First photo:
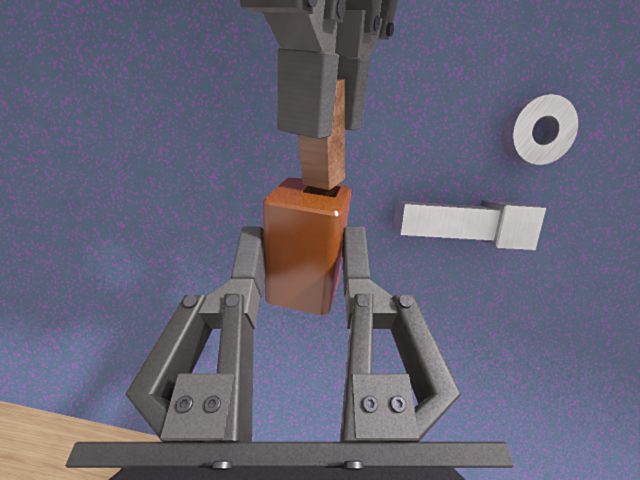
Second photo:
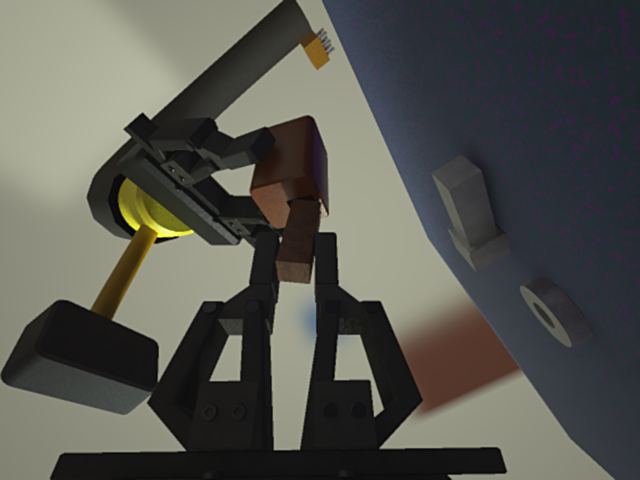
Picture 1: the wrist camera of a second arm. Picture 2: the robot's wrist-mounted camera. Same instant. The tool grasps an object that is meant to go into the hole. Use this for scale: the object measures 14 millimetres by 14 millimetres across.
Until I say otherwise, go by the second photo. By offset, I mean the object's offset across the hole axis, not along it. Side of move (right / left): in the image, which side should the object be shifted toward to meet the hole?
Left
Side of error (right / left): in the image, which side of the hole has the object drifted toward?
Right
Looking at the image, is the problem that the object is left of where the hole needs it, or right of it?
It's right of it.
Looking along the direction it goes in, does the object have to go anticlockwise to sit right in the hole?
Yes
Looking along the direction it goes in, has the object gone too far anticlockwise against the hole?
No
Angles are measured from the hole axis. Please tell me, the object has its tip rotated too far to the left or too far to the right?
Too far to the right.
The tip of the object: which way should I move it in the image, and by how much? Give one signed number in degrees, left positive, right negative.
7°
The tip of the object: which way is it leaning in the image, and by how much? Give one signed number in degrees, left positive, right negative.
-7°
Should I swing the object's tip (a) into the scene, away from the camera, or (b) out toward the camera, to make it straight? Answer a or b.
b
